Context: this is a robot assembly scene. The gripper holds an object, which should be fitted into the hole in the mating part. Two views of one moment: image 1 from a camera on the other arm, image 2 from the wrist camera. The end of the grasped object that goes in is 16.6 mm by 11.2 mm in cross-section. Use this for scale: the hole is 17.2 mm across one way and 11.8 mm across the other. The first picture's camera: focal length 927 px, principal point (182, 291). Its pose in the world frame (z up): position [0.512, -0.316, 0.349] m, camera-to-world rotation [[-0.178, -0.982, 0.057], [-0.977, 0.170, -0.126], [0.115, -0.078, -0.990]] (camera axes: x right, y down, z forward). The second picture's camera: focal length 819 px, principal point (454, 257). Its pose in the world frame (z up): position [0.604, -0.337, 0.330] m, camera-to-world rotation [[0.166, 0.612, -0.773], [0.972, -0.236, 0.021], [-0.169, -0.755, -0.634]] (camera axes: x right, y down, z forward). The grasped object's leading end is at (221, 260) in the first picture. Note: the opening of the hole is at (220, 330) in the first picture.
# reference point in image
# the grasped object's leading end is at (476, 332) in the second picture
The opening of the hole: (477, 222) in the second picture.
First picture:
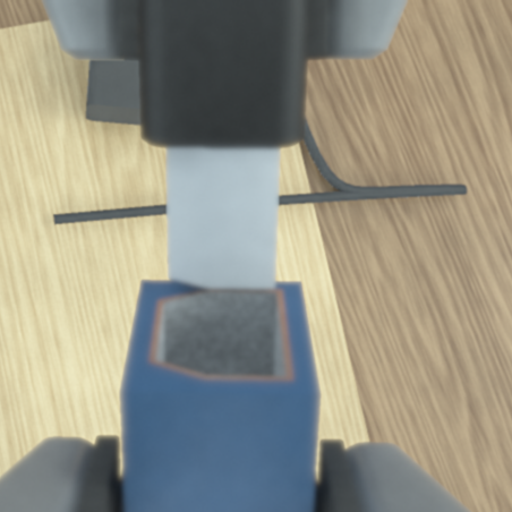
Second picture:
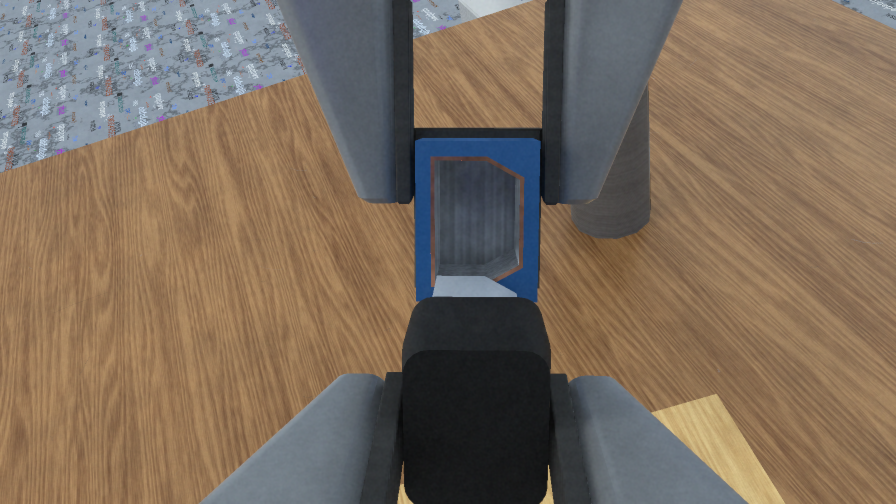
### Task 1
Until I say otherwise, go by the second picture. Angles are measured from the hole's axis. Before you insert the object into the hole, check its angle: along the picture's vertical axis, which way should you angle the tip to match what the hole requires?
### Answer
Down
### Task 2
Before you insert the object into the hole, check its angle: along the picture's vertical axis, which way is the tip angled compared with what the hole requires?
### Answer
Up
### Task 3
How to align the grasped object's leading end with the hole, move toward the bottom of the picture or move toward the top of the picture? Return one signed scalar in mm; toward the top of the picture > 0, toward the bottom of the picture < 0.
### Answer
16
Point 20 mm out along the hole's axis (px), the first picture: (222, 129)
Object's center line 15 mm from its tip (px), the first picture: (222, 127)
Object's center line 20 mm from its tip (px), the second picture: (476, 383)
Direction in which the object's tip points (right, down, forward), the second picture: [0.03, -0.21, 0.98]
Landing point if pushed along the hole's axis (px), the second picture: (476, 331)
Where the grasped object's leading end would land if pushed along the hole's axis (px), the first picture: (221, 264)
